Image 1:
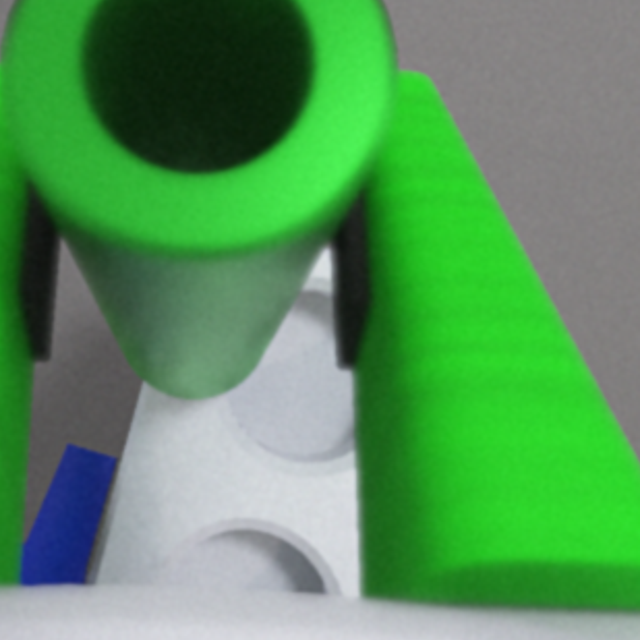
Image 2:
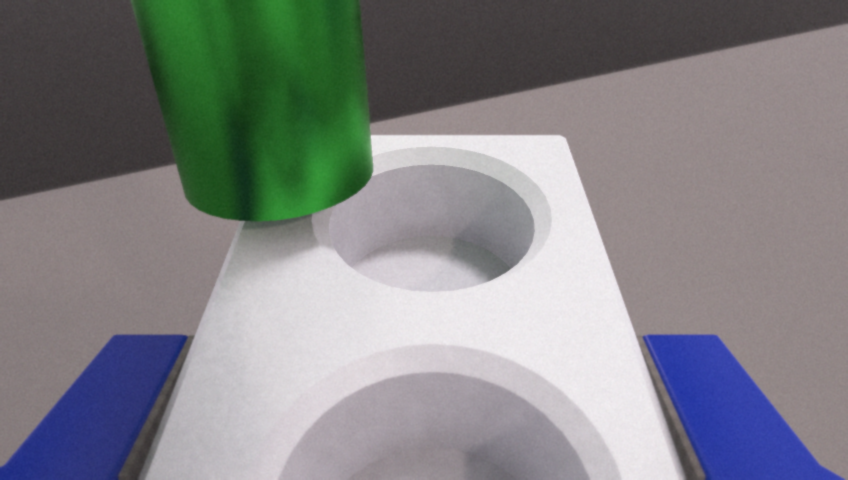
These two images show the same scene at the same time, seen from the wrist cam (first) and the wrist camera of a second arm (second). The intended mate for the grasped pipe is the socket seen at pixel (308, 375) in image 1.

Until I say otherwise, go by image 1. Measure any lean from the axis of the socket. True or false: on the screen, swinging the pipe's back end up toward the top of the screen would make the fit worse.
True

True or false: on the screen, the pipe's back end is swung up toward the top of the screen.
True

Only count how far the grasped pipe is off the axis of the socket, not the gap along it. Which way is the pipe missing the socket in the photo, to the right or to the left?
It's missing it to the left.

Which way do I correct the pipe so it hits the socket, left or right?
right

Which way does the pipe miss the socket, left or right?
left

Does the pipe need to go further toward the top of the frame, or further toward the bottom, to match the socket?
Further toward the bottom
